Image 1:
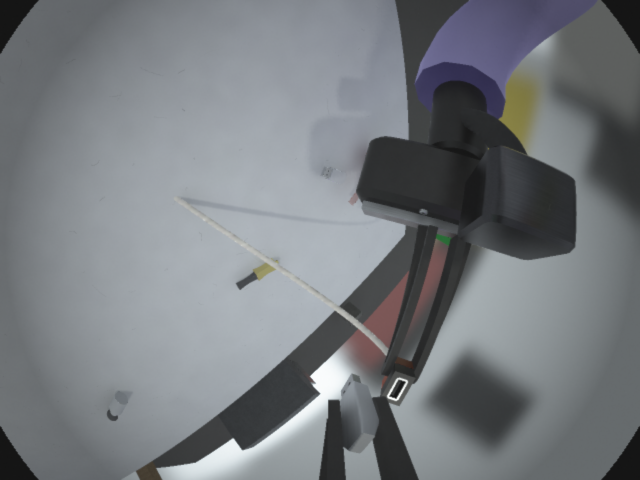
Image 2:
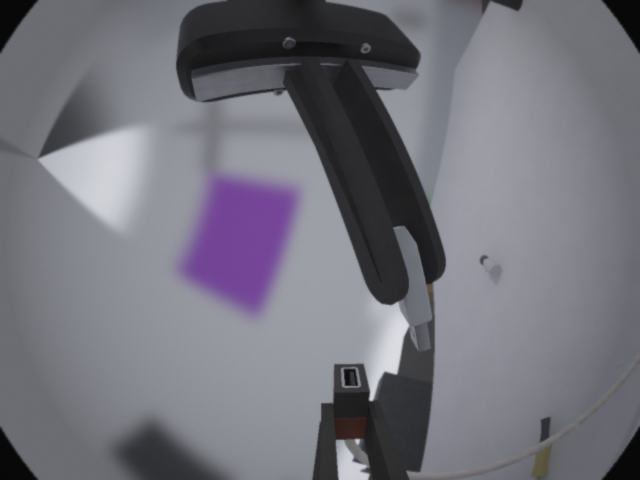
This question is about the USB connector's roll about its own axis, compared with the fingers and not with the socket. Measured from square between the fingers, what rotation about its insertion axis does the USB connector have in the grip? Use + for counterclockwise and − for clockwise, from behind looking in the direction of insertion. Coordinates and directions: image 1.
-26°

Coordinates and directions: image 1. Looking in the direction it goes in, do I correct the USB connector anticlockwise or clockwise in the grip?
anticlockwise

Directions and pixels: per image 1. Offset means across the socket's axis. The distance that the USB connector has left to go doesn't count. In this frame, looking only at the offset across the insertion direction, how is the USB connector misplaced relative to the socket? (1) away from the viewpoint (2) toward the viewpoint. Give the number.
2

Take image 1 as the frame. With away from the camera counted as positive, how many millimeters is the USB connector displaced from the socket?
-6.3 mm

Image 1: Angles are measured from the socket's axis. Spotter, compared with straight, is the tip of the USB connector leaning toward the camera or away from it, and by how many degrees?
Toward the camera, 3°

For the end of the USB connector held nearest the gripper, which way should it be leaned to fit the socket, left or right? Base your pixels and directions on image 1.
left

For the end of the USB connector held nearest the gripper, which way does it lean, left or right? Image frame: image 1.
right

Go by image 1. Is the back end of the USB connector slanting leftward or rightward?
It slants rightward.

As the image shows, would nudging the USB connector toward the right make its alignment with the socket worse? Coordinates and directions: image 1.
No
